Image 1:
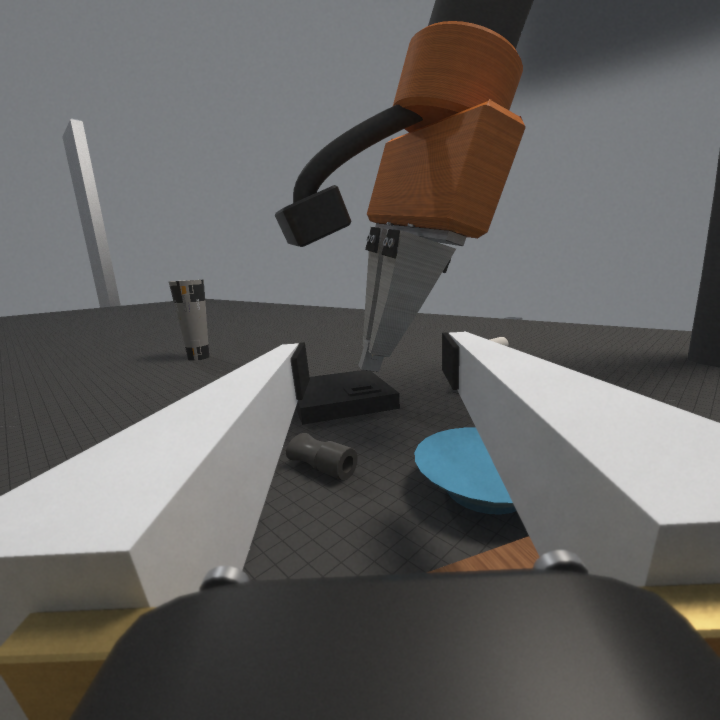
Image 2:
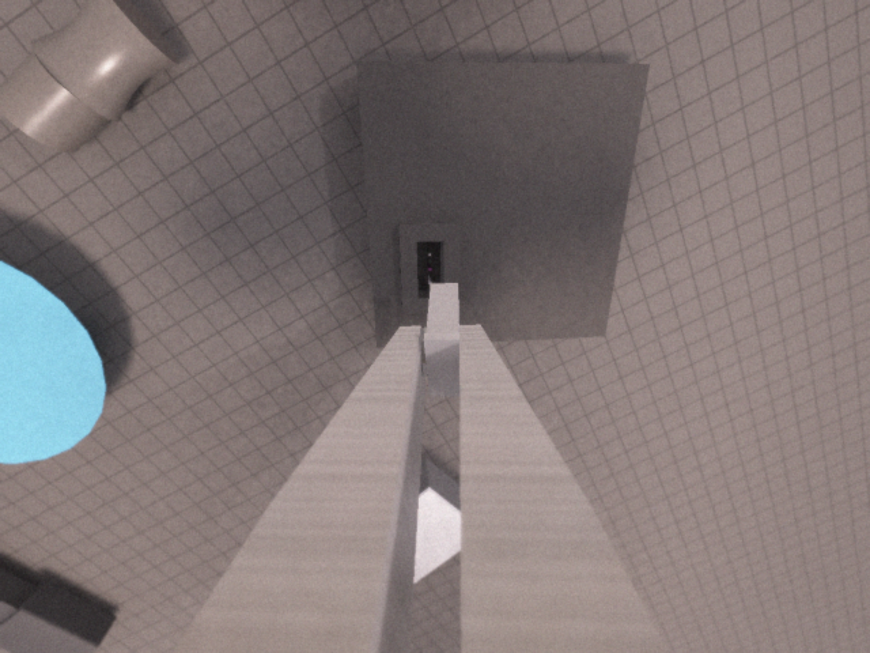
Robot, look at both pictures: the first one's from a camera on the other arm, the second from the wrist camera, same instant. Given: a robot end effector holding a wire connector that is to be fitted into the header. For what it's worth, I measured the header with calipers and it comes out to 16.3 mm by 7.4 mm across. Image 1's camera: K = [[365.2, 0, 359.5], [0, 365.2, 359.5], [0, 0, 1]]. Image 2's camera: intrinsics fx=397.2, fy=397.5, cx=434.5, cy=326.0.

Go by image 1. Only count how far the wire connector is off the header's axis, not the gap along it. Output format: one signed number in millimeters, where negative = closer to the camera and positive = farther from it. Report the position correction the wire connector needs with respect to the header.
-4.5
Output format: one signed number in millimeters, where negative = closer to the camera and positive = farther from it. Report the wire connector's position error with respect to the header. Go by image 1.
4.5
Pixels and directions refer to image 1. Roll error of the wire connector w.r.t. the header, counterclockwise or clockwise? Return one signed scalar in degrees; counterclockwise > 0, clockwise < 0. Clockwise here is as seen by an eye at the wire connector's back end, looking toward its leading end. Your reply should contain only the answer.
+3
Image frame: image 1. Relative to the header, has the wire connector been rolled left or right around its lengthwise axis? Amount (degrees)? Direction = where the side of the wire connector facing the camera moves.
Right, 3°
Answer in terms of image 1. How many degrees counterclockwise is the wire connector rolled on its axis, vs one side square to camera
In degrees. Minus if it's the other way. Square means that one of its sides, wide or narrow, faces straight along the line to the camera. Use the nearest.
+27
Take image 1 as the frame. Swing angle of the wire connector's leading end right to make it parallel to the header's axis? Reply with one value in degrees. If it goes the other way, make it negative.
+18
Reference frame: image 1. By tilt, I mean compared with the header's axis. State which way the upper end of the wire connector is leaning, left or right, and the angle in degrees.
Right, 18 degrees
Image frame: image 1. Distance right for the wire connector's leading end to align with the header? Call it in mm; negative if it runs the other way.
-5.5
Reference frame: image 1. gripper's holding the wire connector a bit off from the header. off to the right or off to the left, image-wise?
to the right
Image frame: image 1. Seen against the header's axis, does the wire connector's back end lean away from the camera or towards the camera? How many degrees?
Towards, 3°
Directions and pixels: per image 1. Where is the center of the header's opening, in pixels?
[362, 388]
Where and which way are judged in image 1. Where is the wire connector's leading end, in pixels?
[368, 369]
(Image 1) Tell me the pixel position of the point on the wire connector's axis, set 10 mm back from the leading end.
[372, 357]
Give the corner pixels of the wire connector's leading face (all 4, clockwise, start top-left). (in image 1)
[358, 366], [375, 369], [379, 372], [361, 369]
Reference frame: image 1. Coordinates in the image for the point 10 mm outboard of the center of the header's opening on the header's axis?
[361, 376]
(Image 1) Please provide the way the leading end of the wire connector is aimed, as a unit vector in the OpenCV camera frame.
[-0.27, 0.92, 0.28]
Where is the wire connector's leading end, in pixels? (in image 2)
[445, 308]
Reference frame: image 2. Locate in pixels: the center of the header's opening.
[430, 270]
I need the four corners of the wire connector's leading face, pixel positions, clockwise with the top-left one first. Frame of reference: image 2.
[430, 283], [457, 282], [459, 331], [434, 331]
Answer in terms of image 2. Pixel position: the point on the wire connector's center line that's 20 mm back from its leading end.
[443, 362]
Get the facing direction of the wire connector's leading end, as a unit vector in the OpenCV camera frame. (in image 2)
[0.04, -0.63, 0.78]
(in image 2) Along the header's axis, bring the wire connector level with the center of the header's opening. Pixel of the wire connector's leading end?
[439, 292]
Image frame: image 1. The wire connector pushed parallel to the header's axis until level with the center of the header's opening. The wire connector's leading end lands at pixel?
[369, 386]
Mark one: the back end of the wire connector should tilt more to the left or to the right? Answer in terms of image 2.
right
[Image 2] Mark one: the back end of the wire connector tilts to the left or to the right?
left
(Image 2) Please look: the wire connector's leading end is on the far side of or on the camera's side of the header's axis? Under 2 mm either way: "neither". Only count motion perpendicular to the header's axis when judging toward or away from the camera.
Far side
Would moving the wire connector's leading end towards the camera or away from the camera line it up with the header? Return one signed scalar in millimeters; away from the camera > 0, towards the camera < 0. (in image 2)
-7.1
